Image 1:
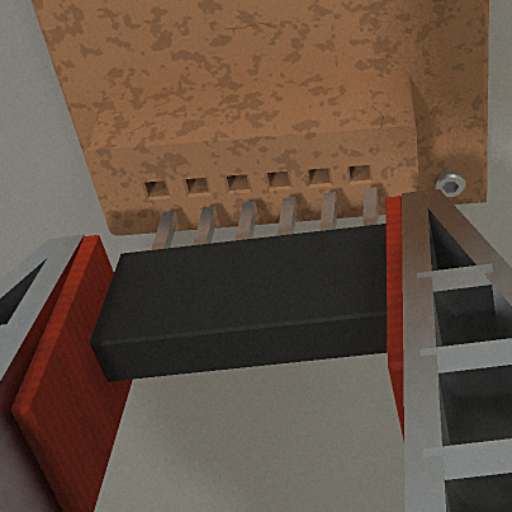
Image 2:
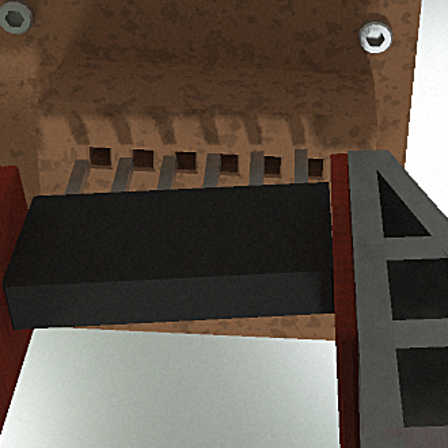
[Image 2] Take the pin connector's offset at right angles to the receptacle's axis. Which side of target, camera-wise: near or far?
Near.
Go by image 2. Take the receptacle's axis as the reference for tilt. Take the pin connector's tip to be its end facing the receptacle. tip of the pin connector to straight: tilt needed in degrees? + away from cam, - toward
+4°
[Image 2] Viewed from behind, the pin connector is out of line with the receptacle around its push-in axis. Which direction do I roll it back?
Clockwise
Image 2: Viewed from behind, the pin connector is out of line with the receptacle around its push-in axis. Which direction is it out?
Counterclockwise
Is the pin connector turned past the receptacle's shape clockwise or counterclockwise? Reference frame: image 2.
counterclockwise
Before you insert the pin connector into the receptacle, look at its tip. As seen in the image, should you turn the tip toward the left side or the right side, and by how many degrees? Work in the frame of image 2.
The right side, 4 degrees
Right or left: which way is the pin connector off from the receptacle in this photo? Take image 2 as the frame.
It's off to the left.
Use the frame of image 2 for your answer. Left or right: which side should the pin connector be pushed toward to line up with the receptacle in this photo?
right
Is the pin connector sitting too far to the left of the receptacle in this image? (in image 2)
Yes
